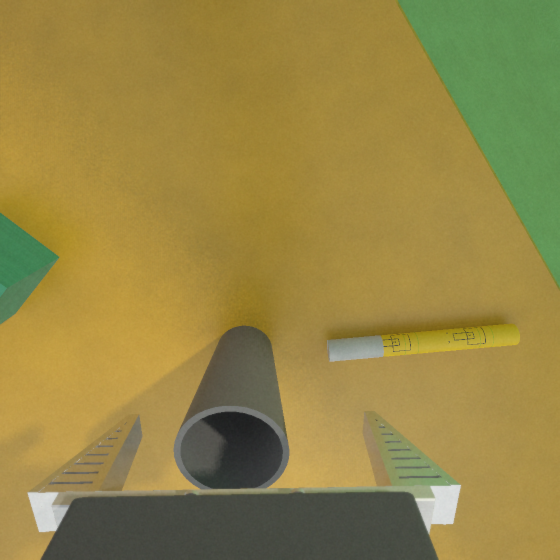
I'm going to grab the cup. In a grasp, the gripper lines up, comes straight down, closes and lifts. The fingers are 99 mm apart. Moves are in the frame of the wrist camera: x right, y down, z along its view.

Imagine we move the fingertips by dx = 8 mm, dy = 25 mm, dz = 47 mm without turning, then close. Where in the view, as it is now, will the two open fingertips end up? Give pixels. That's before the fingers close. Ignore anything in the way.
(184, 439) and (360, 436)

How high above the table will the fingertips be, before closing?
92 mm

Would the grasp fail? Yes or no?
Yes

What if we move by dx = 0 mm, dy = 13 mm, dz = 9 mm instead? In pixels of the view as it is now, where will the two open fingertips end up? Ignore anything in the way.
(147, 446) and (359, 442)

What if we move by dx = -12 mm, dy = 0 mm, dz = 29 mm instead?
(136, 404) and (327, 402)

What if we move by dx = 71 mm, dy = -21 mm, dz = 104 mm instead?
(292, 342) and (432, 340)
